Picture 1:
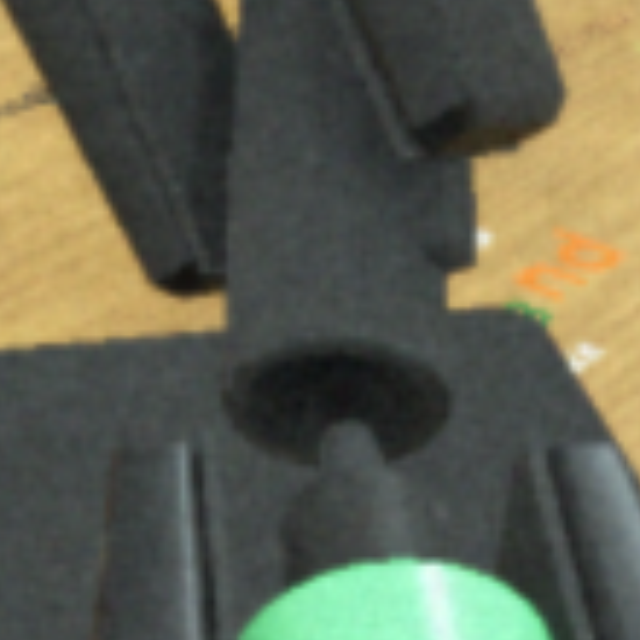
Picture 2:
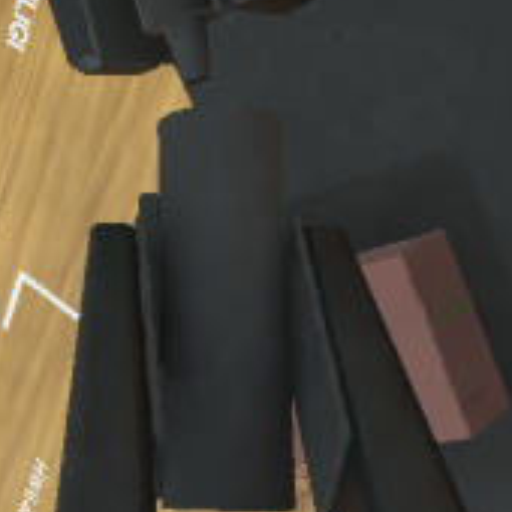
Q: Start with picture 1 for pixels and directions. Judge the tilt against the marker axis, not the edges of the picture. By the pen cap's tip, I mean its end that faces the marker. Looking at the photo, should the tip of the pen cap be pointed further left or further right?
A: It should be pointed further right.
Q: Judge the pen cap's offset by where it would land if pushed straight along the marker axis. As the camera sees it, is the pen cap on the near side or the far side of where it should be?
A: the far side
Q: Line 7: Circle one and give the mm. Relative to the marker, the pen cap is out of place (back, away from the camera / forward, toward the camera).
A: Back, away from the camera, 2.0 mm
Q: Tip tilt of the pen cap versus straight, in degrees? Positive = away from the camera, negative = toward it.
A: +12°
